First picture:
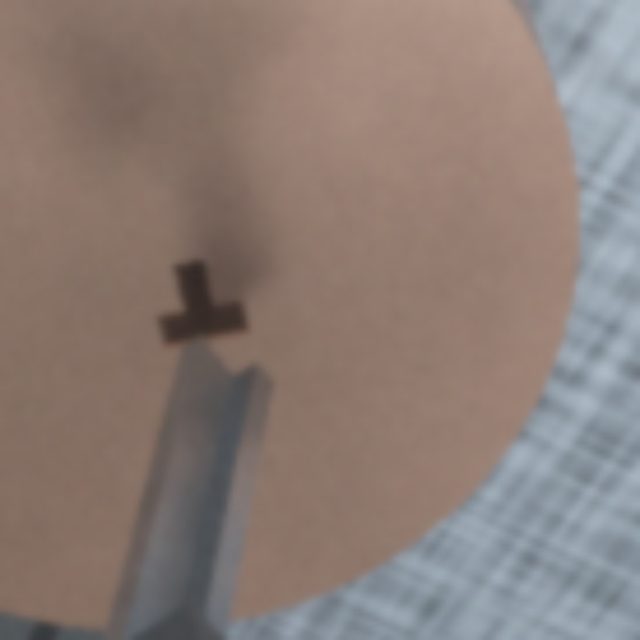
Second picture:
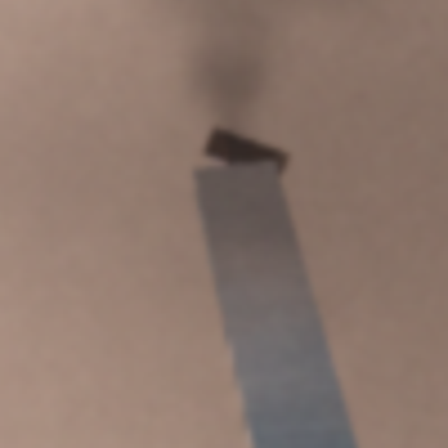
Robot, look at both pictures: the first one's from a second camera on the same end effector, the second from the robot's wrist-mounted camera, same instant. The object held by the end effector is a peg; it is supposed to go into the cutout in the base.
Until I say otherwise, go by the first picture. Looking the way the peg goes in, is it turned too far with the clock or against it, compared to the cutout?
Against it

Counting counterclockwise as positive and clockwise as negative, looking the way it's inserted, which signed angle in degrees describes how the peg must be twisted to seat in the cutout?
-24.1°

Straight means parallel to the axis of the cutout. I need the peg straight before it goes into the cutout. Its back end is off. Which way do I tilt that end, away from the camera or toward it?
Toward the camera.

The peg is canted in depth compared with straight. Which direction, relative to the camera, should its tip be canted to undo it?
Away from the camera

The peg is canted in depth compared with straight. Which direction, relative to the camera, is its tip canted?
Toward the camera

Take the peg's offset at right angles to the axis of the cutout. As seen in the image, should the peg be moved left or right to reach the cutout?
Left

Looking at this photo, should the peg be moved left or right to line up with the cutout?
It should be moved left.

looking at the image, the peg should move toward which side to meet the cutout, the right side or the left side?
the left side

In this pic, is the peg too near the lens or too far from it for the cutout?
Too far

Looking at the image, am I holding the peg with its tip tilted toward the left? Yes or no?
No

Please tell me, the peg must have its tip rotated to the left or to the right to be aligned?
To the left.
